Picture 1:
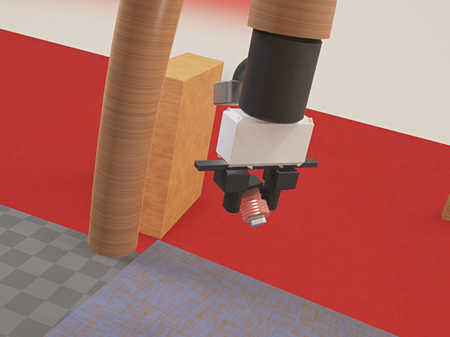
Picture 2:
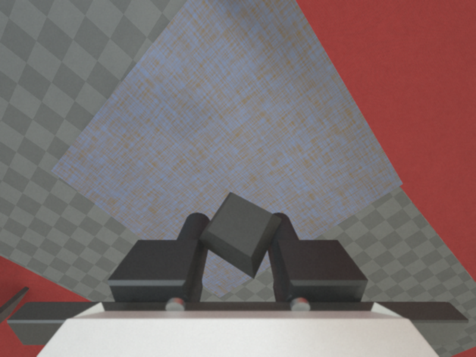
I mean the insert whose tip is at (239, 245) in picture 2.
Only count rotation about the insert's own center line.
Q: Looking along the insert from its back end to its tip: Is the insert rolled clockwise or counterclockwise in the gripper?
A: Clockwise
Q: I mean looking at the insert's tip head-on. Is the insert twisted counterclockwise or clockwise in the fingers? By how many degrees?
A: Counterclockwise, 30.2 degrees
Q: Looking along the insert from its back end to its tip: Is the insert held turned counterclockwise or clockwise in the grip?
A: Clockwise
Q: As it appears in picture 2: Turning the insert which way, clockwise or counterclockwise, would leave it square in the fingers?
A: Counterclockwise
